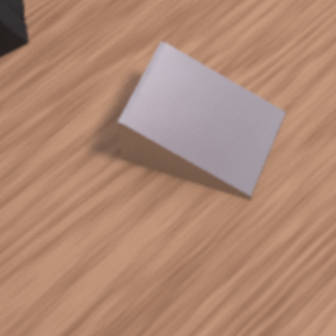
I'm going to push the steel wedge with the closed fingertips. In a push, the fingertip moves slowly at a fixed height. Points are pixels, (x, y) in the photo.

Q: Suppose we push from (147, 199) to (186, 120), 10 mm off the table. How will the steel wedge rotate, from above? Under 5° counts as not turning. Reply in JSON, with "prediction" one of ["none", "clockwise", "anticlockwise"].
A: {"prediction": "none"}
